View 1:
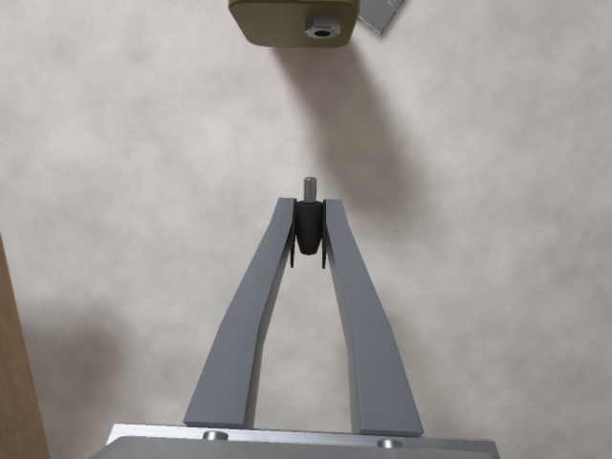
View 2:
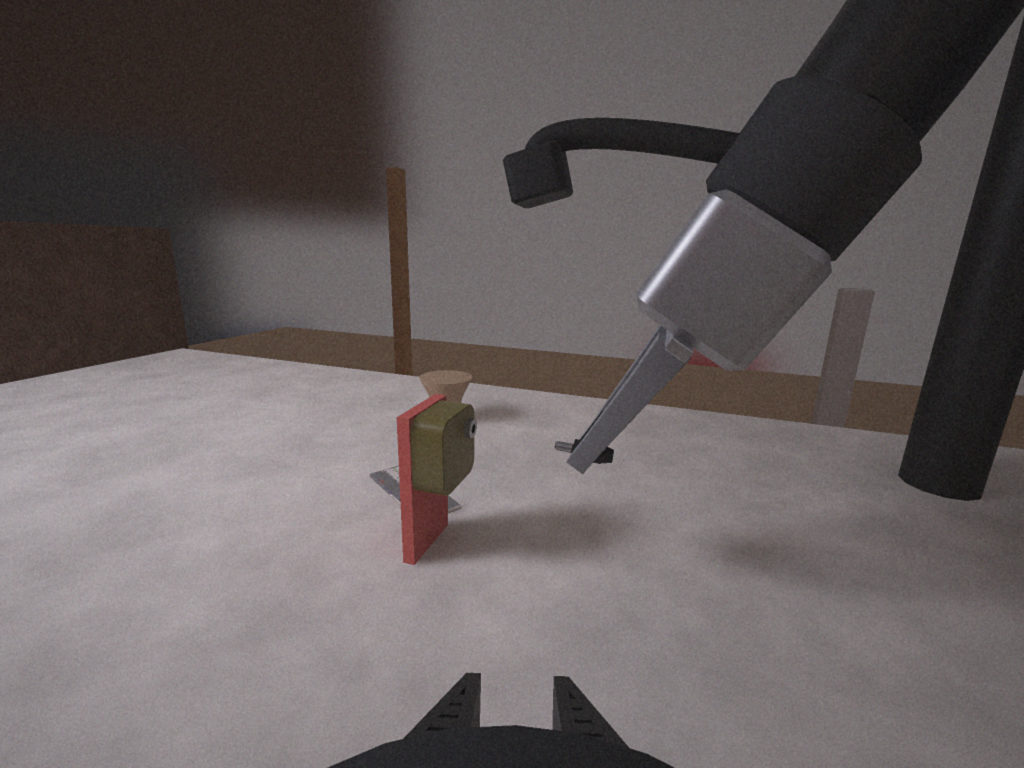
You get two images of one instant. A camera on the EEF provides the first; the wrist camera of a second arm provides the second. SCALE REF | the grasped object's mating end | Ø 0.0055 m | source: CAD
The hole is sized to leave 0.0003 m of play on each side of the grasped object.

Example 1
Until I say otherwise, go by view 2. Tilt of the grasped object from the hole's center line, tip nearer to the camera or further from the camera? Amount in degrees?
Nearer, 1.7°

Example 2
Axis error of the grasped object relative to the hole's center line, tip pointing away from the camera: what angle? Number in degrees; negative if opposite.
-1.7

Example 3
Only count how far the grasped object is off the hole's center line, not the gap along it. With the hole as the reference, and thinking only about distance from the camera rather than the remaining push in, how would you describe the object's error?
Closer to the camera than the target

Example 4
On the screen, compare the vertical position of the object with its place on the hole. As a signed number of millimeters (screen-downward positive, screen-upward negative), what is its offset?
+3 mm

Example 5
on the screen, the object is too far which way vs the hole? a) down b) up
a

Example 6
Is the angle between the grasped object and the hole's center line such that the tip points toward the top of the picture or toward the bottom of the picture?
Up

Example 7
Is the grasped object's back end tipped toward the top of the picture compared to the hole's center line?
No

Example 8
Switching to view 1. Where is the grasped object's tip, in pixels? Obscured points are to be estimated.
(310, 177)

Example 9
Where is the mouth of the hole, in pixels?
(322, 33)

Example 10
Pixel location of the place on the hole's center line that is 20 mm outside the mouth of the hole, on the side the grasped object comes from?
(320, 91)

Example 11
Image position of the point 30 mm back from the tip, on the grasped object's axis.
(308, 244)

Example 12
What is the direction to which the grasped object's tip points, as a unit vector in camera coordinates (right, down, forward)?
[0.01, -0.95, -0.31]

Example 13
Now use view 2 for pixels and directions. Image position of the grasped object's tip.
(555, 445)

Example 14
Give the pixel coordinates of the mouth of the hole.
(473, 428)

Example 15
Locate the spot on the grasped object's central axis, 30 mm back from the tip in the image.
(606, 455)

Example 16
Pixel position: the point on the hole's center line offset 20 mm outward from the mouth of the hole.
(503, 433)

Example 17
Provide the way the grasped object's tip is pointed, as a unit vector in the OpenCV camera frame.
[-0.95, -0.15, 0.27]

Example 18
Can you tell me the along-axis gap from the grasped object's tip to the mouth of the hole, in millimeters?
53 mm

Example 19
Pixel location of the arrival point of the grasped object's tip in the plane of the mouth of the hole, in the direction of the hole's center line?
(471, 432)

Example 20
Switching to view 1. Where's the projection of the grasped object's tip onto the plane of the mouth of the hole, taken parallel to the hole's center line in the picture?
(314, 34)

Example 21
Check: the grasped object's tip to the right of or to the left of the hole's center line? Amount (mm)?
Left, 3 mm

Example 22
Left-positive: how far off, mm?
3 mm
